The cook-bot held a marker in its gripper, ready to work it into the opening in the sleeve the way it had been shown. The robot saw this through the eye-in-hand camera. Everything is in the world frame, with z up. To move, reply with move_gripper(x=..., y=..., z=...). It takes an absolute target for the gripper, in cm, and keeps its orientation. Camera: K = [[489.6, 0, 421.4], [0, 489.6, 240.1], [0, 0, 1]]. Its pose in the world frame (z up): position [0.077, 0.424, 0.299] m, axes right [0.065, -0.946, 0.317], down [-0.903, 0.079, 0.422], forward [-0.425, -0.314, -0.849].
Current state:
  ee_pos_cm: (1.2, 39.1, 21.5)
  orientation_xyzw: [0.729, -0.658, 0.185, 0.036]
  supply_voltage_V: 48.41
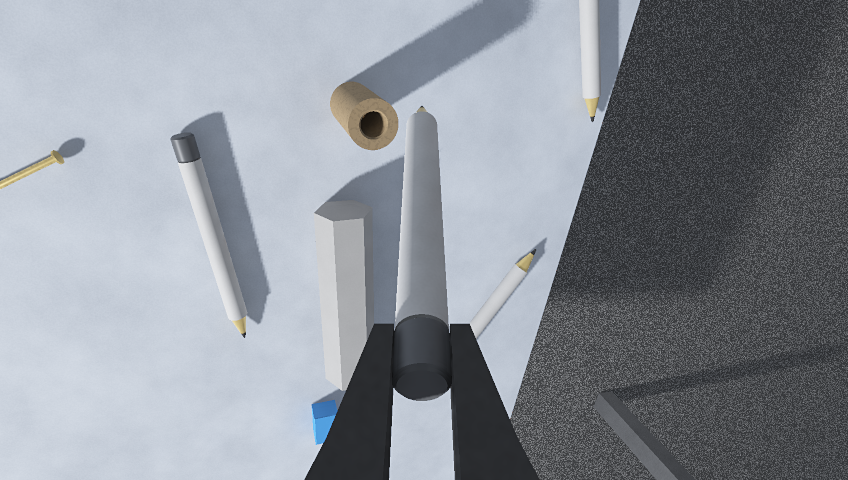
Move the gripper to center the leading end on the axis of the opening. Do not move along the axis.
move_gripper(x=-0.5, y=40.2, z=21.5)
